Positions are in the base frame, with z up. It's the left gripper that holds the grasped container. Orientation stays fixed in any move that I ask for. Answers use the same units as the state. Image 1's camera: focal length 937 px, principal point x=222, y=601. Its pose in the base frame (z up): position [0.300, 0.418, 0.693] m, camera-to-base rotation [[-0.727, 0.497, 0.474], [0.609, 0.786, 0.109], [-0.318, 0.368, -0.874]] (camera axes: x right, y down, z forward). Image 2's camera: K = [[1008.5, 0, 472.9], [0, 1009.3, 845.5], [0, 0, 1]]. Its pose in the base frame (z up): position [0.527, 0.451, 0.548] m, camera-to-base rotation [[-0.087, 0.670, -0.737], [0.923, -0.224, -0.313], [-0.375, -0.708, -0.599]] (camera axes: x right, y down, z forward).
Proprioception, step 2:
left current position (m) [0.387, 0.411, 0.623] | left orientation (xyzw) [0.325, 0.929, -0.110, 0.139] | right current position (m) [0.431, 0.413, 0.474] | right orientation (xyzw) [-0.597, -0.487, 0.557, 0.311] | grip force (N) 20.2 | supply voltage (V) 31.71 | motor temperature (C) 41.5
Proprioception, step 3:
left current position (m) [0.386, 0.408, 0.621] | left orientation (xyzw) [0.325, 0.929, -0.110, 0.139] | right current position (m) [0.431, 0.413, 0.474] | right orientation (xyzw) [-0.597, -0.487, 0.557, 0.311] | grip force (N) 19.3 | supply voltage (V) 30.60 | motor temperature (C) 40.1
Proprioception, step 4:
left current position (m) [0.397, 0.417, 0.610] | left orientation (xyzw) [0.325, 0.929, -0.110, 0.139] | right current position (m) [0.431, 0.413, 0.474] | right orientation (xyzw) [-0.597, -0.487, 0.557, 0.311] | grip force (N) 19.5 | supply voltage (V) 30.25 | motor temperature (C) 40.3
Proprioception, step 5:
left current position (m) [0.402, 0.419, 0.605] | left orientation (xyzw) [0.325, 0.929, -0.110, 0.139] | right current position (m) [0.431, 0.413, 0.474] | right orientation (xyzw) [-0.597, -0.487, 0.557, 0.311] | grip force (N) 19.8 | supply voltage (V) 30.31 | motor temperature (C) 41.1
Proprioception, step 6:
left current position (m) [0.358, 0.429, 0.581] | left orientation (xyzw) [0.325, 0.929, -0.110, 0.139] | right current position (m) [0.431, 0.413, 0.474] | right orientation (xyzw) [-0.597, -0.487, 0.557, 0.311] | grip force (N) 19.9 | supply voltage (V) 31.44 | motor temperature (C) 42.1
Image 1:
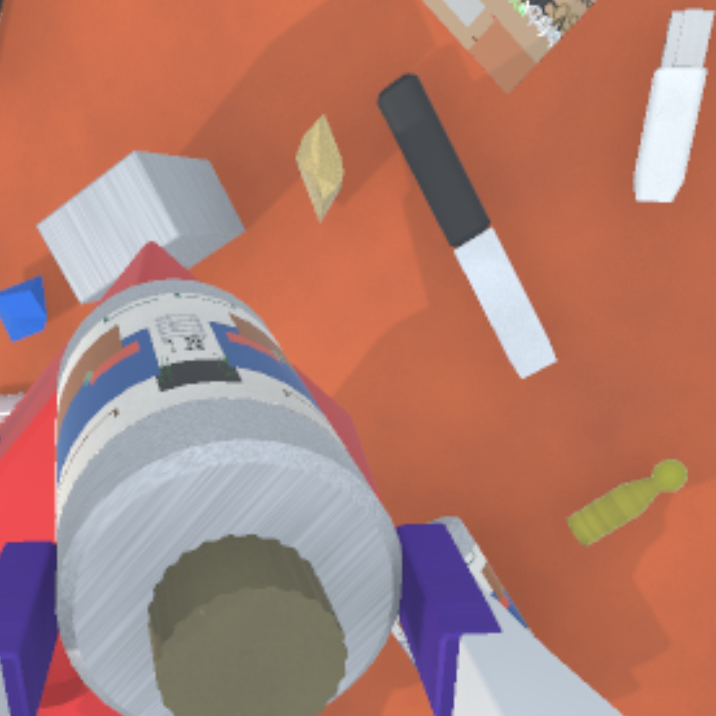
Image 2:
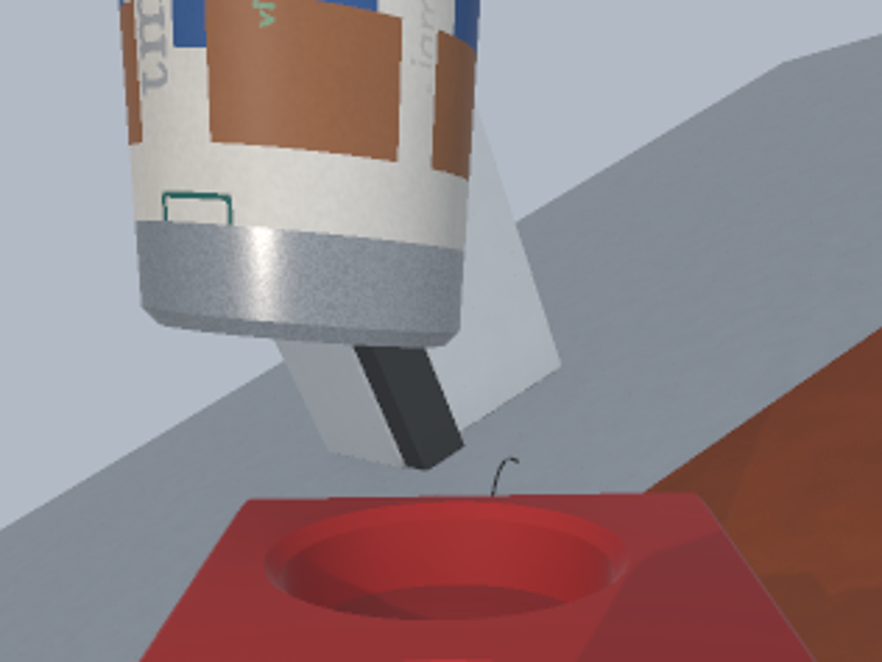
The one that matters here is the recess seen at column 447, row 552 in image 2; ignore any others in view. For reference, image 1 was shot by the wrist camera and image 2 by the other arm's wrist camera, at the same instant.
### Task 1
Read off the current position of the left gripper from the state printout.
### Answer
[0.358, 0.429, 0.581]
